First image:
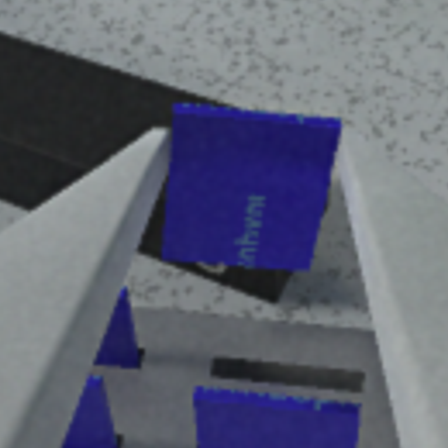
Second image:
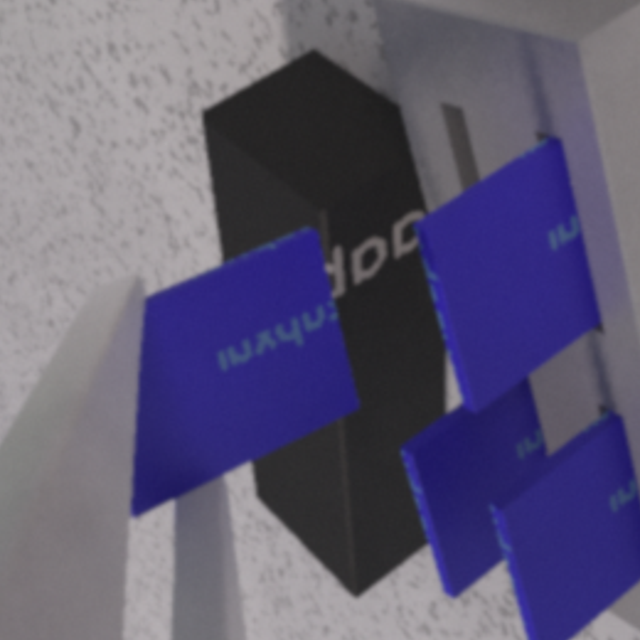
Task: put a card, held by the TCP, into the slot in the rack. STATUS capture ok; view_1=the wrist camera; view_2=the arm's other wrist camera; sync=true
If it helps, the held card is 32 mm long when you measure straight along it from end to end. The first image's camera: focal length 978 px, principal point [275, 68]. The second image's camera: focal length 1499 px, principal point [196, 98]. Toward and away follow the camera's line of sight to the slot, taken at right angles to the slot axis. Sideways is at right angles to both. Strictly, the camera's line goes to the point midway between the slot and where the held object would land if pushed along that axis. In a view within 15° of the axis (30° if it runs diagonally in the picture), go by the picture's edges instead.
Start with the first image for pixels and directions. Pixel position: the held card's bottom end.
[236, 261]
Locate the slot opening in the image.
[287, 374]
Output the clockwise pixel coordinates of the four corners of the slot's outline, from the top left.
[213, 355], [365, 371], [364, 393], [209, 377]
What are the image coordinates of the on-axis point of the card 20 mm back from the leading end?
[249, 174]
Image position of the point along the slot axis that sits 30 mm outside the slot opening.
[289, 264]
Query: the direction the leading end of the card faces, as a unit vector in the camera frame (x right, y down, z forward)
[-0.13, 0.77, 0.62]
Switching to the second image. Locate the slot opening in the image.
[474, 198]
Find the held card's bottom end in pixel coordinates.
[334, 318]
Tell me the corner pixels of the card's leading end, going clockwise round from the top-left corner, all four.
[308, 226], [317, 229], [360, 407], [351, 402]
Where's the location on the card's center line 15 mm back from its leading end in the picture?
[230, 366]
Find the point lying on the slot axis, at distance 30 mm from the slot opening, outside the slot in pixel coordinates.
[280, 324]
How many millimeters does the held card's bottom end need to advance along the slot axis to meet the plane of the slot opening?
18.6 mm
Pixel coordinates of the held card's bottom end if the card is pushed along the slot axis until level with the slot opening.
[446, 244]
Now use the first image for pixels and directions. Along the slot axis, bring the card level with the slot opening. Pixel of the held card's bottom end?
[239, 326]
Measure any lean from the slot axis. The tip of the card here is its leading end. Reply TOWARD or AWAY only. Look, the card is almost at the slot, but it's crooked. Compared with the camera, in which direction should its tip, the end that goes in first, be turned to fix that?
AWAY
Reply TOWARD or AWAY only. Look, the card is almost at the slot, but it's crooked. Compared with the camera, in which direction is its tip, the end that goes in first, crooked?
TOWARD
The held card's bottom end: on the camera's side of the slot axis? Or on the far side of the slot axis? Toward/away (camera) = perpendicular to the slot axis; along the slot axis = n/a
far side
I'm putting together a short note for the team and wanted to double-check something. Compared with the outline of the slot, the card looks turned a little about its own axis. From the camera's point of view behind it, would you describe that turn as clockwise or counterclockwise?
Counterclockwise
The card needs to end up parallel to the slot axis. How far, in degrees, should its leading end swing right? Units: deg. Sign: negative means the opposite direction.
7.3
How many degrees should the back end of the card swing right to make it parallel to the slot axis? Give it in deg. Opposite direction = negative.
-7.3
